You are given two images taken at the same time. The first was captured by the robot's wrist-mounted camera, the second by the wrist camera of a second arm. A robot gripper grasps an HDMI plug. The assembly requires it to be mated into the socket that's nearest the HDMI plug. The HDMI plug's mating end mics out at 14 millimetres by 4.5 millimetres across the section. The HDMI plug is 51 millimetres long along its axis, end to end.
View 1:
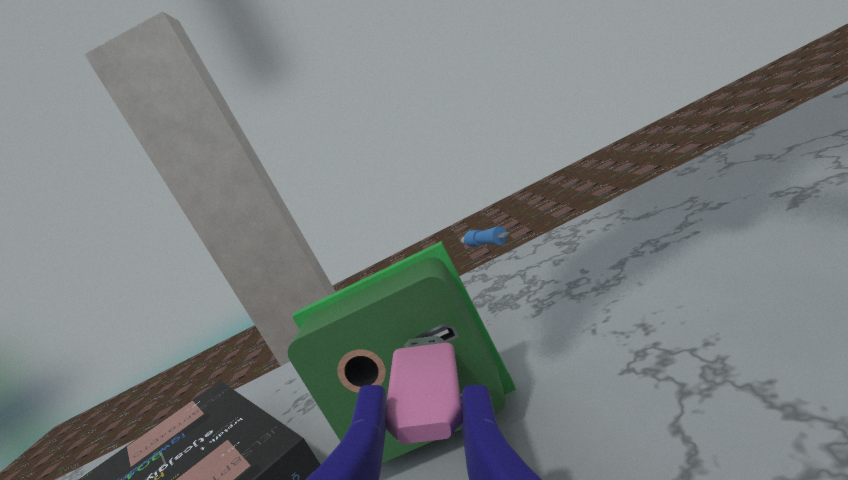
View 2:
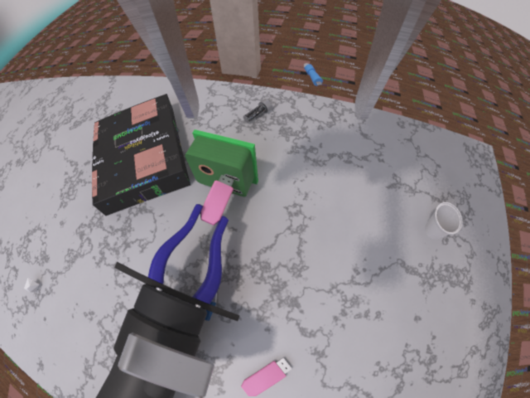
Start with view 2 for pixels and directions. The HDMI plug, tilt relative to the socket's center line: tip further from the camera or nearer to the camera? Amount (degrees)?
0°
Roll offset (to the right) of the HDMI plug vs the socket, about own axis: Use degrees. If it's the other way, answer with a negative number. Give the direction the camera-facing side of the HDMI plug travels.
19
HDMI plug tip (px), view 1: (423, 342)
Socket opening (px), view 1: (434, 338)
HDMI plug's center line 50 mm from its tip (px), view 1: (423, 430)
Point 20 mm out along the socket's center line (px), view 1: (434, 365)
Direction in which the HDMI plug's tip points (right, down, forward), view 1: [0.00, -0.23, 0.97]
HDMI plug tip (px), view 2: (227, 177)
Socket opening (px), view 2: (231, 177)
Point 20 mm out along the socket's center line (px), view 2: (223, 193)
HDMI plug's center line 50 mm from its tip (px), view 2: (207, 221)
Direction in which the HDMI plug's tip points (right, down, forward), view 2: [0.32, -0.84, 0.44]
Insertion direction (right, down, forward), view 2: [0.33, -0.84, 0.44]
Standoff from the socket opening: 2.4 mm
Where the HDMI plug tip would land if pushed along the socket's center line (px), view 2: (228, 175)
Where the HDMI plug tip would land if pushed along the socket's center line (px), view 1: (424, 339)
